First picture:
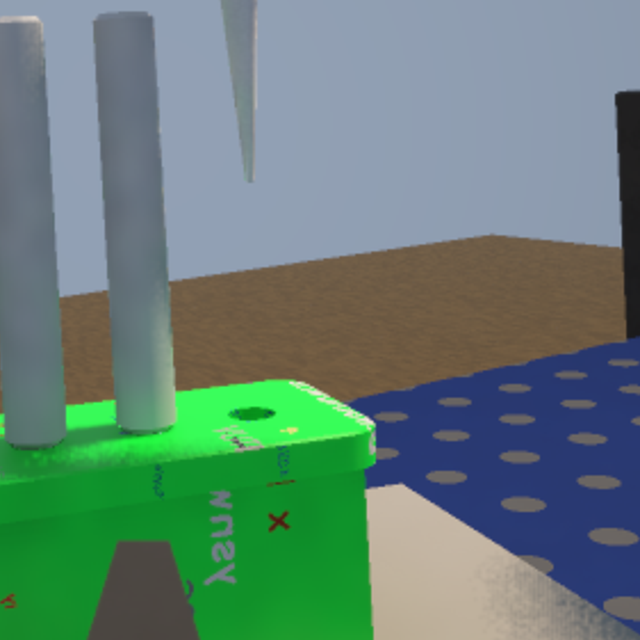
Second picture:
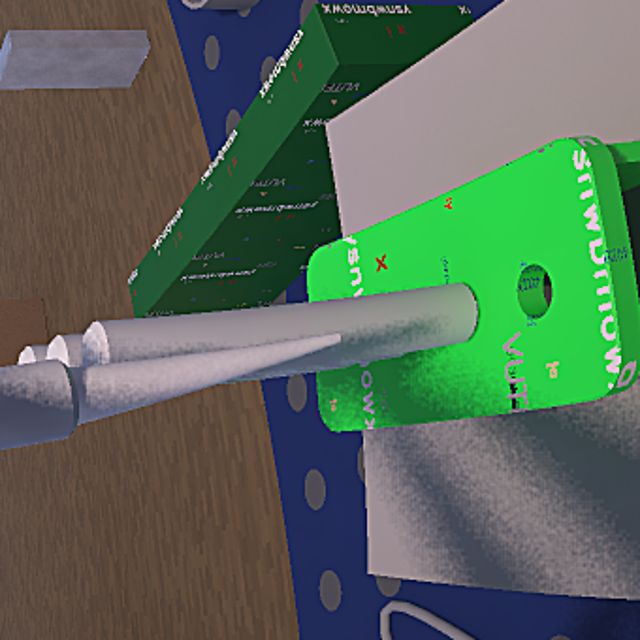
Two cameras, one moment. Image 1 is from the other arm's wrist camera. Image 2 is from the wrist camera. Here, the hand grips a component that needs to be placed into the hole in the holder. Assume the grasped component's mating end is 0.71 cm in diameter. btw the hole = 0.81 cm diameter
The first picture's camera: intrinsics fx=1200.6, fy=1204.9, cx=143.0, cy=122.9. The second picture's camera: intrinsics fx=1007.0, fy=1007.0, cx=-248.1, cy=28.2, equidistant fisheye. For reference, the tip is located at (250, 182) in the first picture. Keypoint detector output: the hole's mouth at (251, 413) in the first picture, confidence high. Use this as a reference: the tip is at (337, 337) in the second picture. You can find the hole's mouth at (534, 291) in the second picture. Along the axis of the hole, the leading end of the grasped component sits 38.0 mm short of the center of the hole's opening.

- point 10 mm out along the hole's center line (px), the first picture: (248, 353)
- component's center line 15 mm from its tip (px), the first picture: (244, 90)
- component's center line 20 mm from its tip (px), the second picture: (202, 370)
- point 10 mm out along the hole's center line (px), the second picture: (487, 299)
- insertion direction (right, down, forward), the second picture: [1.00, 0.00, 0.00]
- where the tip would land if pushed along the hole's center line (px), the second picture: (541, 304)
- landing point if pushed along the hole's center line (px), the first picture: (263, 416)
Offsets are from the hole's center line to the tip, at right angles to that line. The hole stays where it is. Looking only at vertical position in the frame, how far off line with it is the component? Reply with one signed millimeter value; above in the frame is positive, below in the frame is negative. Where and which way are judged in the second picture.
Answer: -2 mm
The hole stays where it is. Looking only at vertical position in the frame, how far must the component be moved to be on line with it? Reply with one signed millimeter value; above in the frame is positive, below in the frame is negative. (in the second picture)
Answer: +2 mm
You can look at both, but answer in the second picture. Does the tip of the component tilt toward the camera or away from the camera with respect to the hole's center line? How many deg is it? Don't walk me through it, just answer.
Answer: 2 degrees toward
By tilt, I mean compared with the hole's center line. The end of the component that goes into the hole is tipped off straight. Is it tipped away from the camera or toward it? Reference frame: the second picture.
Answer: toward
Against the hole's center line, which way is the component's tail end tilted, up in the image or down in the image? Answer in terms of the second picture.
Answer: down
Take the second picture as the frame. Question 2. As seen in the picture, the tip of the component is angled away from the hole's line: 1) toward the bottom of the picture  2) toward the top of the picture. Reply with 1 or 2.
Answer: 2
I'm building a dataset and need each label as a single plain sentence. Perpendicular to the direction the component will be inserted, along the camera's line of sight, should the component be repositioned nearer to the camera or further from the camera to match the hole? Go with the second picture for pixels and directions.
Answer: It should be repositioned further from the camera.
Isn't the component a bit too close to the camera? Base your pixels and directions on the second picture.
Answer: Yes
